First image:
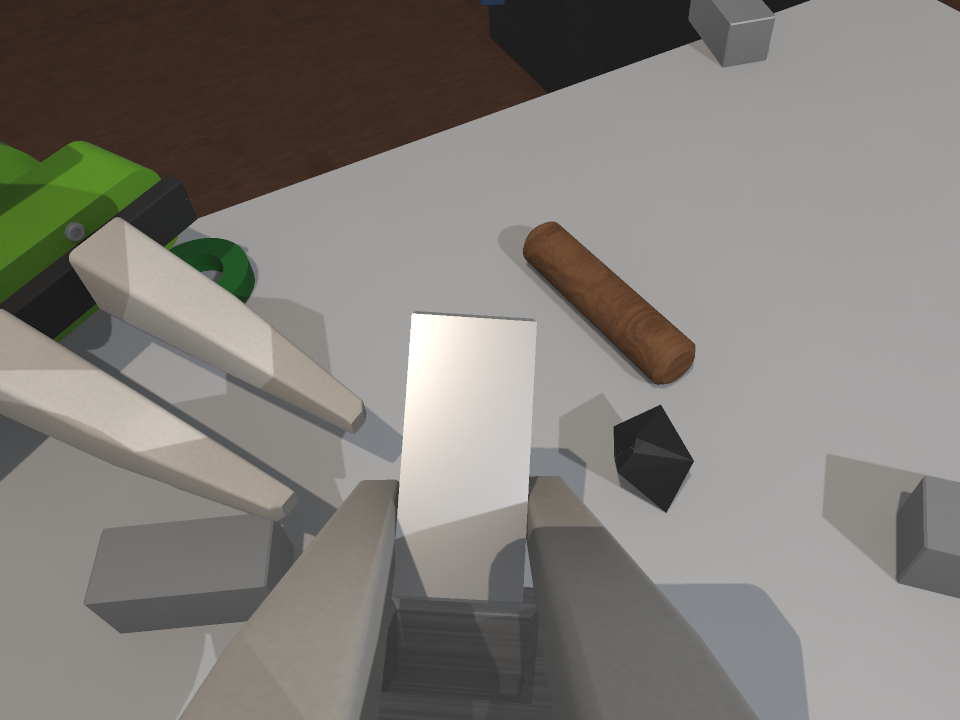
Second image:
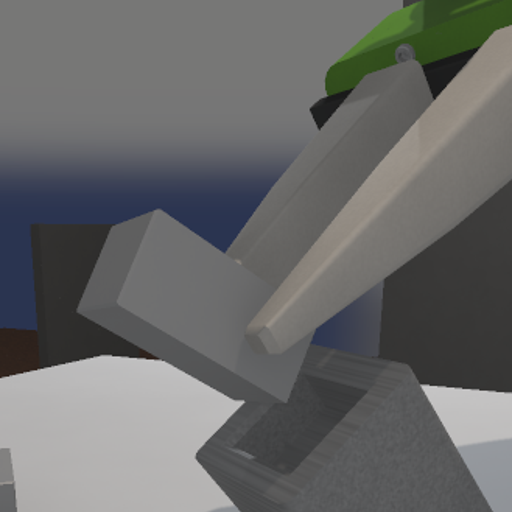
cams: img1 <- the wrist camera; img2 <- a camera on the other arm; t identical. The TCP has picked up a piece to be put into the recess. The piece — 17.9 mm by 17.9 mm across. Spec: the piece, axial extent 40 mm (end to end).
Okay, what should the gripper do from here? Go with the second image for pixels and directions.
Tilt the piece's rear end 19 deg right and 7 deg farther from the camera, pivoting on its leading end. Turn it 9 deg clockwise, as seen from its rear end. Shift the piece 3 mm left and 3 mm closer to the camera. Then push it straight in.
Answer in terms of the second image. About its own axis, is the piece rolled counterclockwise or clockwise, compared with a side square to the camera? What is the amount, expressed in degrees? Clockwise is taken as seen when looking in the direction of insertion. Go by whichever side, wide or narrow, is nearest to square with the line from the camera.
counterclockwise, 19 deg
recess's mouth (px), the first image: (452, 643)
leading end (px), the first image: (456, 591)
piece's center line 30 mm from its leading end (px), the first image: (468, 388)
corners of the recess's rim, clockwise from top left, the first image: (396, 600), (531, 609), (521, 696), (359, 683)
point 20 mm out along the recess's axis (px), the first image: (451, 523)
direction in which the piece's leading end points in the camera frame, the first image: [-0.06, 0.99, -0.13]
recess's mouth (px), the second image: (294, 415)
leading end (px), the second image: (276, 362)
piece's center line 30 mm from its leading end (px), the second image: (158, 289)
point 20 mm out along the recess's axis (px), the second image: (243, 344)
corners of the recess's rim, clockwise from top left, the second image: (299, 368), (366, 386), (288, 469), (229, 441)
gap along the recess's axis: 11 mm
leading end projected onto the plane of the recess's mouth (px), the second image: (303, 400)
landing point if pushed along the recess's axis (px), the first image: (456, 658)
